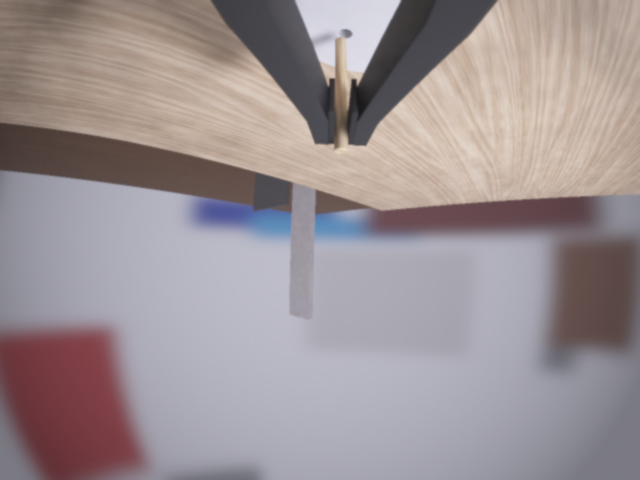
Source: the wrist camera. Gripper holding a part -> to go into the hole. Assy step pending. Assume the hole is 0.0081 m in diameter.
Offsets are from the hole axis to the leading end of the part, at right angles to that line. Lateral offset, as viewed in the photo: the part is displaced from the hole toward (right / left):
Left
